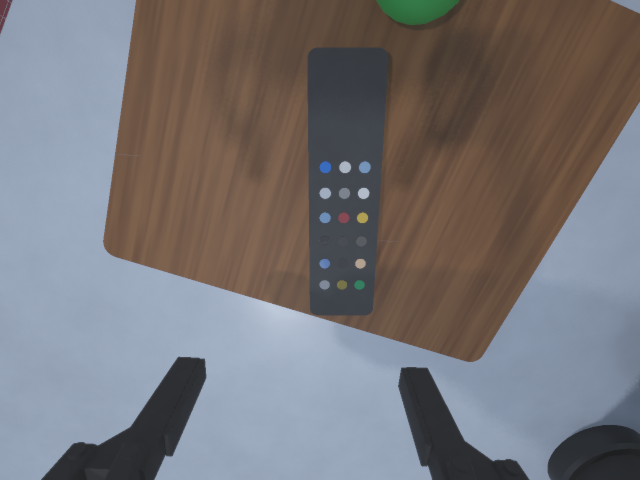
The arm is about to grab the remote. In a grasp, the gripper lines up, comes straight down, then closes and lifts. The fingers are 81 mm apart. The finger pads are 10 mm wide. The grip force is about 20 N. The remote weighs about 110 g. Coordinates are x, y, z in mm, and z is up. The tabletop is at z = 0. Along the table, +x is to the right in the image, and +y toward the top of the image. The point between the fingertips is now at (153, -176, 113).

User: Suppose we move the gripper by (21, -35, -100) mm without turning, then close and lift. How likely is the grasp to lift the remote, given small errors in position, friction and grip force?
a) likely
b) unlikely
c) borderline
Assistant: b

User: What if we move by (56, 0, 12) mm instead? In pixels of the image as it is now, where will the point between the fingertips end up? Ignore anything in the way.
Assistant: (446, 394)

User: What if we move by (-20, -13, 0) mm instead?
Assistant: (256, 396)

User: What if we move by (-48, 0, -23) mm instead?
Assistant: (205, 338)
